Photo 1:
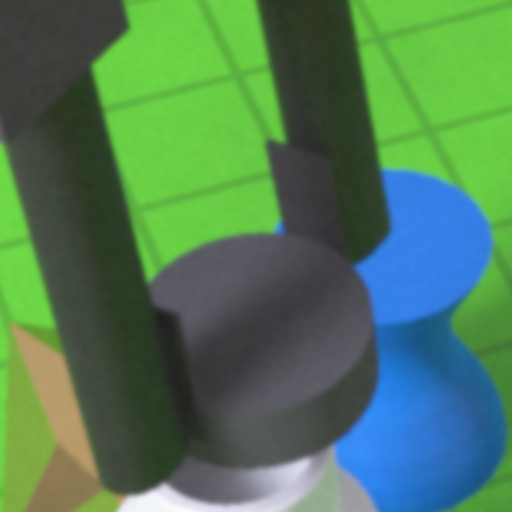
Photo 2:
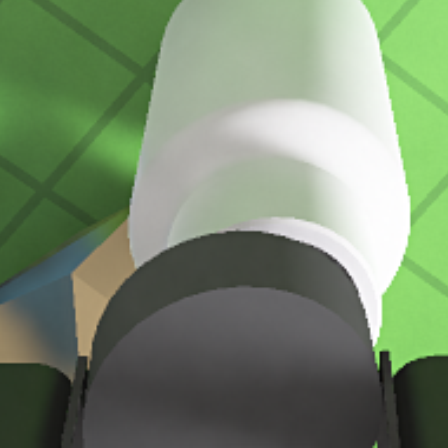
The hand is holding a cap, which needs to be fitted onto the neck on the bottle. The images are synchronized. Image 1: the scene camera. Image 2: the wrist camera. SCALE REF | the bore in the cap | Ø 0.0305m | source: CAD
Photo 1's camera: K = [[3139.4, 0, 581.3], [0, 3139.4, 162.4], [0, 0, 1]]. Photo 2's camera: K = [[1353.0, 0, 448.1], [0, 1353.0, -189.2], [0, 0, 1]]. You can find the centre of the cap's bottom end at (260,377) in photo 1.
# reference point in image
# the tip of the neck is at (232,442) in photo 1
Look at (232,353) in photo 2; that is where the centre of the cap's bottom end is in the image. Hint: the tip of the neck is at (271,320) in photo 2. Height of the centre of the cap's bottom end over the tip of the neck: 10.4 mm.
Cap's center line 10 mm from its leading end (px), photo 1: (253,330)
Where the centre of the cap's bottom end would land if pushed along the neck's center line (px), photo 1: (265,427)
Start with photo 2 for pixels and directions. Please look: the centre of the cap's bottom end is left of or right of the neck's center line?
Left
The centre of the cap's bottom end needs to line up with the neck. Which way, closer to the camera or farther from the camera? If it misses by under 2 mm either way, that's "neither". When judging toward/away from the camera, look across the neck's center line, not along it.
Farther
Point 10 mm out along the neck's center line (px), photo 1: (226,394)
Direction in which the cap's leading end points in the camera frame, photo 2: [-0.18, -0.23, 0.96]
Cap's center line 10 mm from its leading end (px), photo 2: (235,407)
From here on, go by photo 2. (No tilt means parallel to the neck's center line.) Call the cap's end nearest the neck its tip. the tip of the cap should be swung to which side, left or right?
right
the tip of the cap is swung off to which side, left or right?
left
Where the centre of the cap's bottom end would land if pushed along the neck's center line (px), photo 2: (235,303)
